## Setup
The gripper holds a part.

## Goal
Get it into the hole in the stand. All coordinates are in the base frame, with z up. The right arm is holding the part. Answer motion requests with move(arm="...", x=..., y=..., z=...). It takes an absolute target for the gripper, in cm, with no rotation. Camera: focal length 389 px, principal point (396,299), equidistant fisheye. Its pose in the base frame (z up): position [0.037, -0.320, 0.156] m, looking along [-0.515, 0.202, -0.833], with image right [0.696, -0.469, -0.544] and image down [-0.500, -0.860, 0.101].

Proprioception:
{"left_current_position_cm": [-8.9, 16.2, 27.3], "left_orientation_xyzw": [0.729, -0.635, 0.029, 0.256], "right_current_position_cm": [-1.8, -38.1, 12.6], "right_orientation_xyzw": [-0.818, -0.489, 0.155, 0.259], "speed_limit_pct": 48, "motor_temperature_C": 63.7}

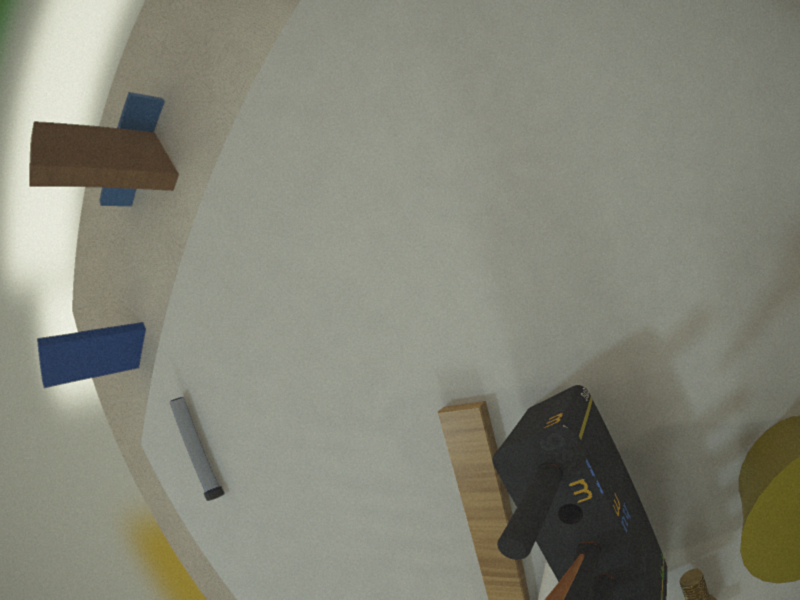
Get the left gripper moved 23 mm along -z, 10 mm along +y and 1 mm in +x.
move(arm="left", x=-8.8, y=17.2, z=25.0)
